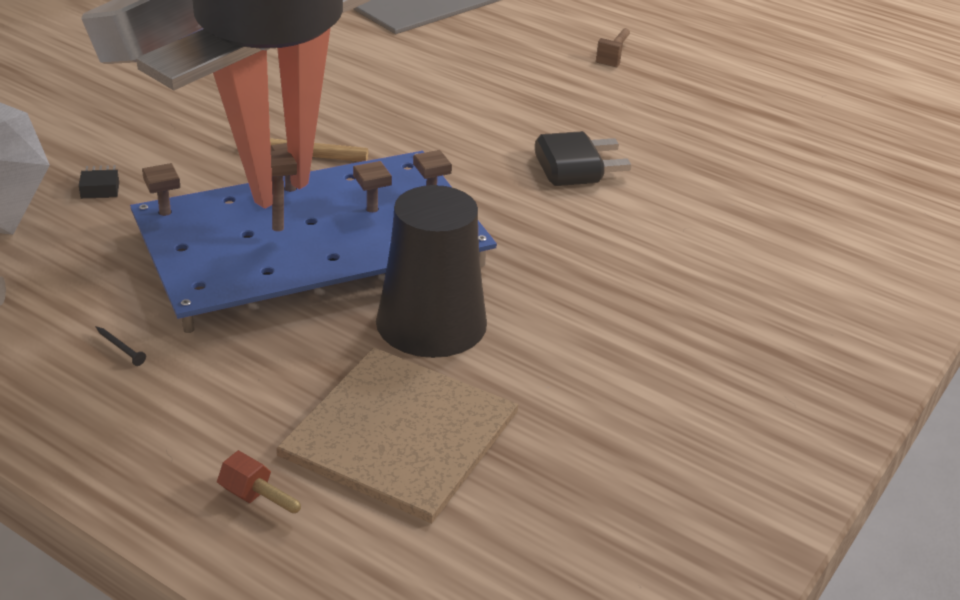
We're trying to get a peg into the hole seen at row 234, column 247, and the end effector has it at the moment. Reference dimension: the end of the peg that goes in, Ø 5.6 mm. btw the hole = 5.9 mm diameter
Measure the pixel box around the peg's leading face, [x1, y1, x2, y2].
[272, 225, 283, 231]
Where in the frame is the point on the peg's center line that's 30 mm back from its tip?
[277, 171]
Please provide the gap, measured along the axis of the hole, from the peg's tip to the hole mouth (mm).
6.9 mm
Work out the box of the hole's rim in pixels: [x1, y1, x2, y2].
[241, 230, 253, 237]
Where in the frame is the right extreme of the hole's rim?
[253, 233]
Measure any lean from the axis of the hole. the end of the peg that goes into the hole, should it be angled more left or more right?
right
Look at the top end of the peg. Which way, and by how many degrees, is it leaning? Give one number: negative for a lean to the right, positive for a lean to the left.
-2.2°
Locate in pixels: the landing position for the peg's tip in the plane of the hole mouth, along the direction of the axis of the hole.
[278, 240]
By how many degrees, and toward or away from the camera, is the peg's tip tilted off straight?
5.6 degrees, toward the camera.
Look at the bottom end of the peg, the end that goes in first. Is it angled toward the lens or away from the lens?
toward
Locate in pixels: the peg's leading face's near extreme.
[278, 231]
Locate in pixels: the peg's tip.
[278, 228]
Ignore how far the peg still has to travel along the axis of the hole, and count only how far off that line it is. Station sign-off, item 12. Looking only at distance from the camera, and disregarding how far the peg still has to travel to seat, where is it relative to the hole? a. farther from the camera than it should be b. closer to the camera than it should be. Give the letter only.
b
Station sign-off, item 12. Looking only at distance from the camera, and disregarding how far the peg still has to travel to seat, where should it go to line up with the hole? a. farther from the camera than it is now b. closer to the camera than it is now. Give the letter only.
a
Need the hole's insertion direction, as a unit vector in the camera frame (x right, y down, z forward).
[-0.05, 0.79, 0.61]
